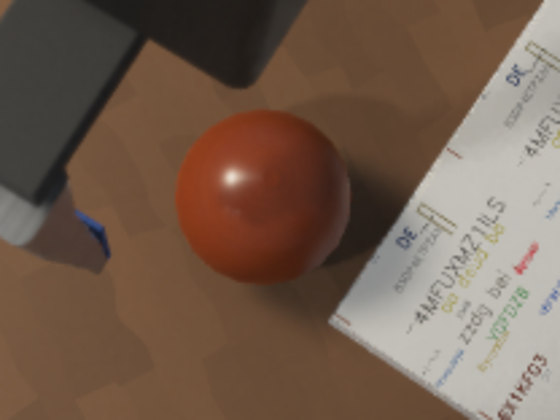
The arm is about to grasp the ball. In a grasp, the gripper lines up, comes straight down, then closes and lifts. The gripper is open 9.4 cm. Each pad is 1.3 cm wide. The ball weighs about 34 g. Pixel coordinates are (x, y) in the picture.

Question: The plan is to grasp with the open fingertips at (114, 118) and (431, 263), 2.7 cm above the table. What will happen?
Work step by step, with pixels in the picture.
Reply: Way in: clear.
The fingers overlap it by 2.0 cm from their tips.
Width at the pads: 4.6 cm
Once gripped, the pads press on it about 10° from head-on.
Weight: about 34 g
Center of mass: (262, 197), 0.2 cm horizontally from the middle of where it's gripped
The pads can hold that.
Answer: It's held firmly, and lifts cleanly.
